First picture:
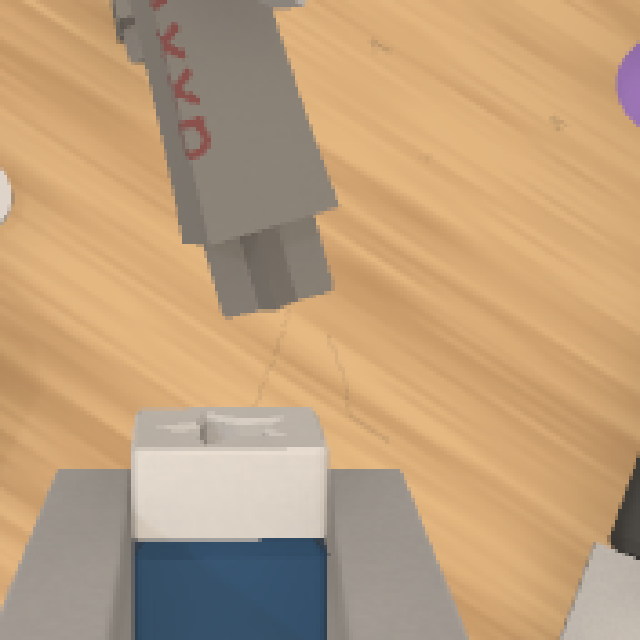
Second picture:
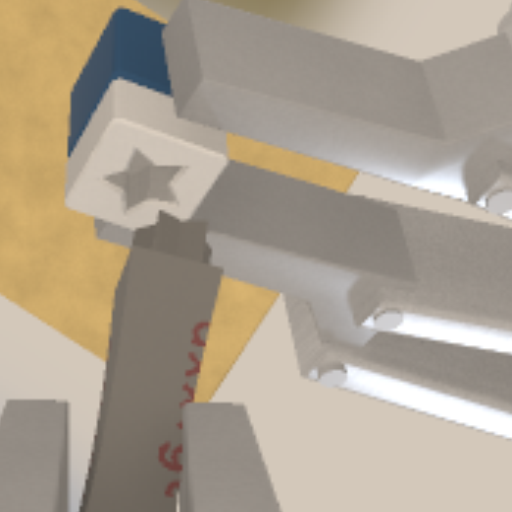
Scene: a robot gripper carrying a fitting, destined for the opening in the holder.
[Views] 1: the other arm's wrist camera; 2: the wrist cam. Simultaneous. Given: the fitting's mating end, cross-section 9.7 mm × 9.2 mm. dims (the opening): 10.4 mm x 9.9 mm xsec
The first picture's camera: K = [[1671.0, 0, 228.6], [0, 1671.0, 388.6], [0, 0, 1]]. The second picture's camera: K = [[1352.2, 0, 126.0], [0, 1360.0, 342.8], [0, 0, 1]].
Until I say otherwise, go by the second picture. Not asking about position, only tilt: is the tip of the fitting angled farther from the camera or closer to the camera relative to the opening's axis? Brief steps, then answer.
Tip at (176, 231)
30 mm back along its center line: (134, 463)
If it were straight, that would be at (179, 436)
The difference has a component of 35.2 px farther from the camera
At about 5.5 px/mm, that's 35.2 / 5.5 = 6.4 mm
Its rear end leans asin(6.4 / 30) = 12° that way, so its tip points closer to the camera
=> Closer
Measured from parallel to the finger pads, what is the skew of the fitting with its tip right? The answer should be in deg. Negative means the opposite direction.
9
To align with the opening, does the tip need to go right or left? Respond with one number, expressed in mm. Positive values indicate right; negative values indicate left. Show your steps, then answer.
Tip at (176, 231), opening at (144, 184)
Gap along the axis ≈ 11.4 mm
Pushed straight in, it lands at (175, 166)
Its miss has a component of 31.0 px right
Scale that way ≈ 7.96 px/mm
Offset = 31.0 / 7.96 = 3.9 mm
=> -3.9
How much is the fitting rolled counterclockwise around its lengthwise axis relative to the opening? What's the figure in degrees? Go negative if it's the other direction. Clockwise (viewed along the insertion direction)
13
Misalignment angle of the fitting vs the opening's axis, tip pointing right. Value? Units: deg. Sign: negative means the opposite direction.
9
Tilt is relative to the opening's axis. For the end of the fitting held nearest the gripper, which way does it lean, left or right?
left
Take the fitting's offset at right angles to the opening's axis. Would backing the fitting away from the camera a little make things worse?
No
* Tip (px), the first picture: (279, 302)
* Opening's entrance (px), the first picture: (227, 427)
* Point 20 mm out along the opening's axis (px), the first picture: (227, 198)
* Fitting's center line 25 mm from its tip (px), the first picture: (200, 11)
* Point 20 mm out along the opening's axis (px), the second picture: (143, 302)
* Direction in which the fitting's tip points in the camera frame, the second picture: [0.17, -0.87, 0.45]
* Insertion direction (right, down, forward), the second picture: [0.01, -0.76, 0.65]
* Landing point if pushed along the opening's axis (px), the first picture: (279, 432)
